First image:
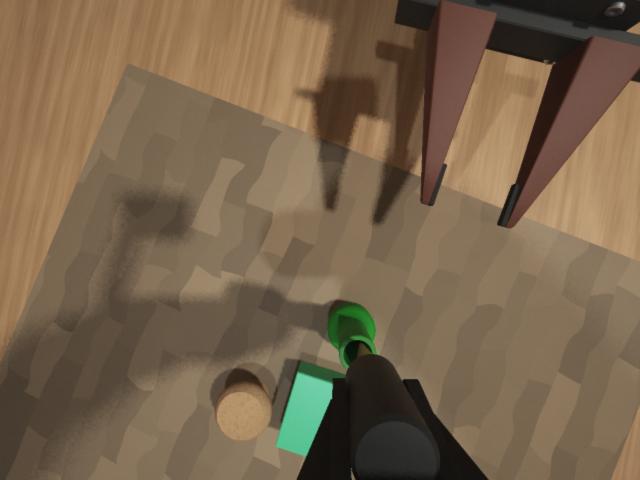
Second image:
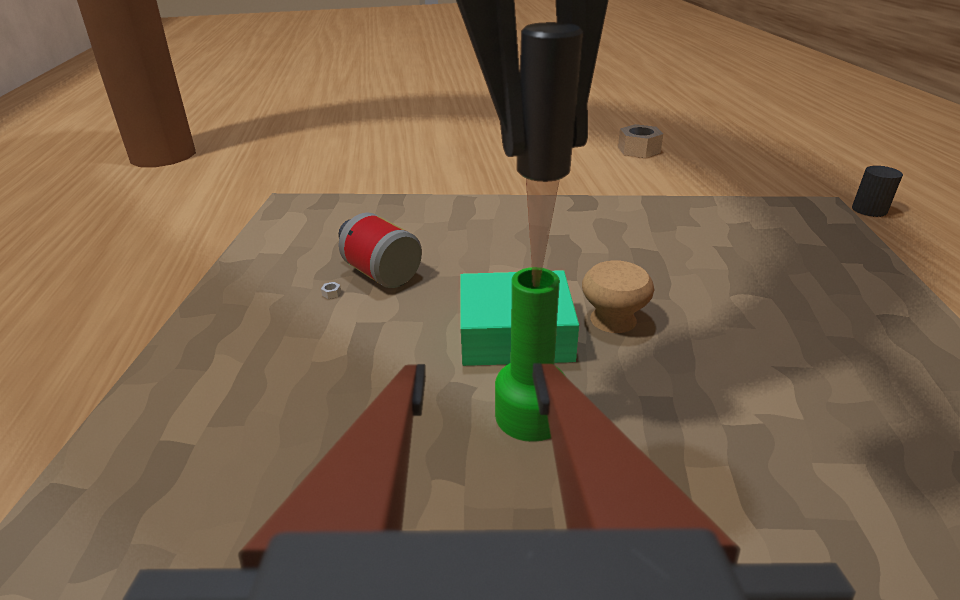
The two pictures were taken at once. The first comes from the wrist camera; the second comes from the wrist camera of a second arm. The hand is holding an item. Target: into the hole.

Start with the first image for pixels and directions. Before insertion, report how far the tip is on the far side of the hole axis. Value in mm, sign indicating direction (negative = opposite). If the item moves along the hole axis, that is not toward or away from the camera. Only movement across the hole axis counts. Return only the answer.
-4
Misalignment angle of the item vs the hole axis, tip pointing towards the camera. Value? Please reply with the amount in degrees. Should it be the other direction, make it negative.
-1
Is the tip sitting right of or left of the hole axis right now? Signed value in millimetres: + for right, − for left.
3
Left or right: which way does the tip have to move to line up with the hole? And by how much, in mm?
3 mm left
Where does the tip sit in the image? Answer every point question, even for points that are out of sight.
[361, 345]
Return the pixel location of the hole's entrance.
[357, 354]
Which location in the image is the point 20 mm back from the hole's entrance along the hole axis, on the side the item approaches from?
[361, 369]
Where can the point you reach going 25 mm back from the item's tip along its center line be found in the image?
[366, 361]
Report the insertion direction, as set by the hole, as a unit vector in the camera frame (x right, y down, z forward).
[0.04, 0.03, 1.00]
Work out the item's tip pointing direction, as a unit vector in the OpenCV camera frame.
[0.05, 0.05, 1.00]
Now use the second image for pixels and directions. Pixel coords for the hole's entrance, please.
[535, 279]
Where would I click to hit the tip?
[536, 285]
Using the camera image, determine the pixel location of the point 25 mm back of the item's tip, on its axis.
[539, 224]
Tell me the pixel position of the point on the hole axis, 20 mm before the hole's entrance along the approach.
[537, 231]
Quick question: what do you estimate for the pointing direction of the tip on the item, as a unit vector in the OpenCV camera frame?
[0.01, 0.82, 0.58]
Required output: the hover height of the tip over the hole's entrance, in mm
0
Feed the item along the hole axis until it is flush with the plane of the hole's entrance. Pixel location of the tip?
[536, 285]
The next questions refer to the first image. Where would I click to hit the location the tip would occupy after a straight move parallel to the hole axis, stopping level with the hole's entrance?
[361, 345]
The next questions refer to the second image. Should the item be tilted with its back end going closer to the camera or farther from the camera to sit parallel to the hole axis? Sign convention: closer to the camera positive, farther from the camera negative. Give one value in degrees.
0
